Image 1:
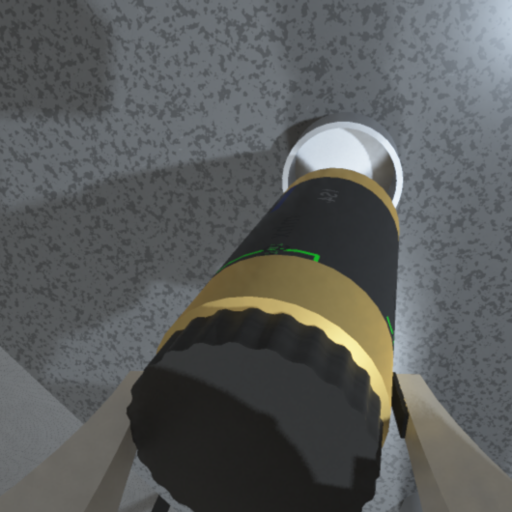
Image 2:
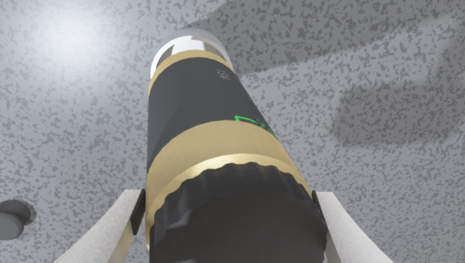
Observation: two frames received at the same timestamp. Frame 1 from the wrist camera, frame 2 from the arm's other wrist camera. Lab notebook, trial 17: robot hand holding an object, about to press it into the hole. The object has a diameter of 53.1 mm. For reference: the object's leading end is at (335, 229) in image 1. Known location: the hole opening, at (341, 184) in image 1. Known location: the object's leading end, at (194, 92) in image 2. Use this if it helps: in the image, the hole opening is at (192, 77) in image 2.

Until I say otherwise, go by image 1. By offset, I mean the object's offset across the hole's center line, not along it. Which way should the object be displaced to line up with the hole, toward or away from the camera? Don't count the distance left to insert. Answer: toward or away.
toward

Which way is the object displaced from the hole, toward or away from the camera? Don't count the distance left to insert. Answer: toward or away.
away

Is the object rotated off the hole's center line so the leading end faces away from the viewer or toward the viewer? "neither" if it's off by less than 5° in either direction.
neither

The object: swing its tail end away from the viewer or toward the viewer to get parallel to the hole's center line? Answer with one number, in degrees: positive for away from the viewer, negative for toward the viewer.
1

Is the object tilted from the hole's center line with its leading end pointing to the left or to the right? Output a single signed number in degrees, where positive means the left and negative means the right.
-4

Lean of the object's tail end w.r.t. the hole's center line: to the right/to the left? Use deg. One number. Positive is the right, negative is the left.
-4
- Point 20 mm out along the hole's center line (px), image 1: (339, 196)
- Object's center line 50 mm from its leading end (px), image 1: (314, 280)
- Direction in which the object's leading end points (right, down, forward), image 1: [0.24, -0.45, 0.86]
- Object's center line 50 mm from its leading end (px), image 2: (205, 131)
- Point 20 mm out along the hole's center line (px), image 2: (193, 86)
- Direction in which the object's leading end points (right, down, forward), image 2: [-0.21, -0.47, 0.86]
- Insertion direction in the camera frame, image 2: [-0.13, -0.45, 0.88]
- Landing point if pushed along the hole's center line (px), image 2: (192, 69)
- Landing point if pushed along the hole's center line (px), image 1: (340, 195)

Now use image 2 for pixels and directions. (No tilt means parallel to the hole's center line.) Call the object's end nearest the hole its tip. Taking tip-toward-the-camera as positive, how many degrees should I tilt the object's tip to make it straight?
-2 degrees
